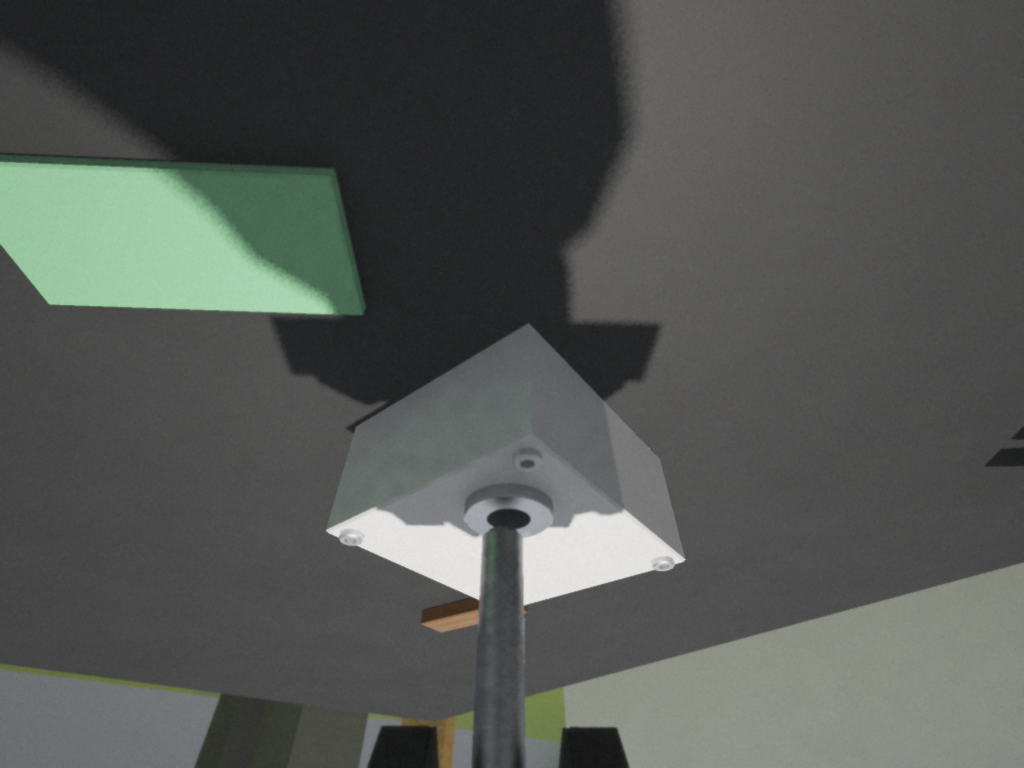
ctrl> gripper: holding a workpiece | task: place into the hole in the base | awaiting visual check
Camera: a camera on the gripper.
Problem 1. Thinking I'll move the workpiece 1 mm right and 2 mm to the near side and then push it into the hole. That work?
No. That move goes the wrong way. Swing the workpiece's back end 3° to the near side, pivoting on its leading end. Move the workpiece 1 mm right and 2 mm to the far side. Then guide it straight in.
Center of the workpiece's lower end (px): (502, 532)
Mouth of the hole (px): (508, 519)
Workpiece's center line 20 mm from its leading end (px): (501, 617)
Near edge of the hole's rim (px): (509, 508)
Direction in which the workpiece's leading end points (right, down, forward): [0.00, -0.76, 0.65]
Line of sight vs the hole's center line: 62°
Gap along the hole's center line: 5 mm
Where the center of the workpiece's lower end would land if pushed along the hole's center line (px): (503, 515)
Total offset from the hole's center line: 2 mm
